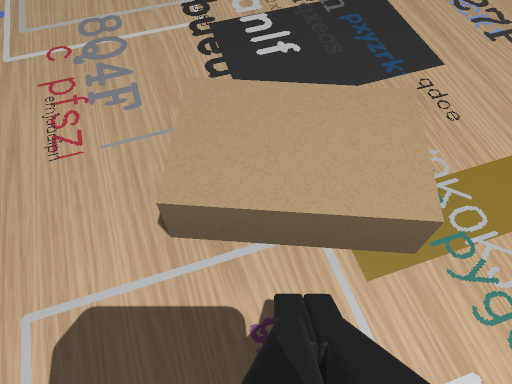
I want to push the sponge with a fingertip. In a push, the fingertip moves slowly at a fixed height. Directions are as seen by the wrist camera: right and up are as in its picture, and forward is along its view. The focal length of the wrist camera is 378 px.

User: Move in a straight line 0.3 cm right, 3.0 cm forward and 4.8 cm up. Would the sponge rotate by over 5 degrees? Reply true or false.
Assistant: false

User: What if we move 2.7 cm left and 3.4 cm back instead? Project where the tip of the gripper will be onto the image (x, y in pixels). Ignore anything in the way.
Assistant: (211, 359)

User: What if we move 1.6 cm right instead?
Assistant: (349, 314)
